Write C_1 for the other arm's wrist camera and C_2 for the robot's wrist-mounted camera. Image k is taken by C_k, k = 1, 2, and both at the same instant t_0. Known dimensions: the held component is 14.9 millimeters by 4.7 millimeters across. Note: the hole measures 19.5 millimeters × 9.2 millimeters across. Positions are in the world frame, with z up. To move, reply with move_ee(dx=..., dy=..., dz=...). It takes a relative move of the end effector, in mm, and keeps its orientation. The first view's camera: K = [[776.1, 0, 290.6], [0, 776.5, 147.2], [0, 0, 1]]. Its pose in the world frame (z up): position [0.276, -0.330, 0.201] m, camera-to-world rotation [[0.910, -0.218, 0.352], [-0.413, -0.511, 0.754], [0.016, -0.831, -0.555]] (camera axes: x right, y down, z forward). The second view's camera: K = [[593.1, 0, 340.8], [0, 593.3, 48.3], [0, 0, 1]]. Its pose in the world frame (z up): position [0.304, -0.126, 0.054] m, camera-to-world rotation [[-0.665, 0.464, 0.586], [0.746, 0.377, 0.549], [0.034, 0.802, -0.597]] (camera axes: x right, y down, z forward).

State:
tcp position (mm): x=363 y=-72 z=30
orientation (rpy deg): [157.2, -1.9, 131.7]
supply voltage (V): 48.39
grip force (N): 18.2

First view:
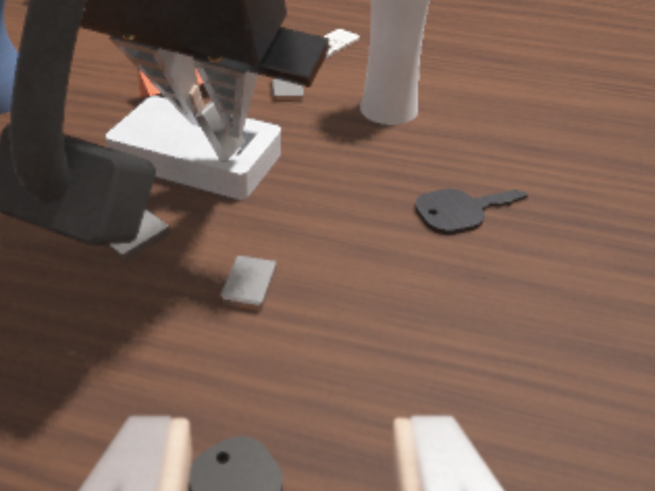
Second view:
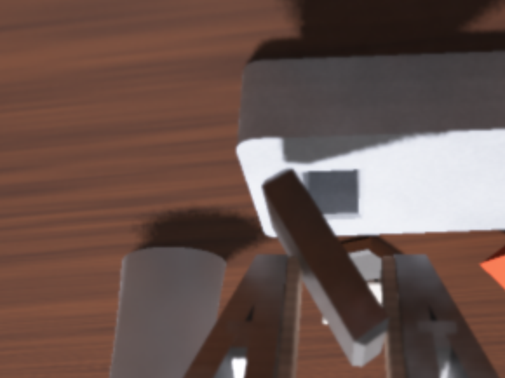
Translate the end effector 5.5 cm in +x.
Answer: move_ee(dx=55, dy=0, dz=0)
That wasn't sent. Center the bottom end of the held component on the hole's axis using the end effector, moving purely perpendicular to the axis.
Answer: move_ee(dx=8, dy=17, dz=0)
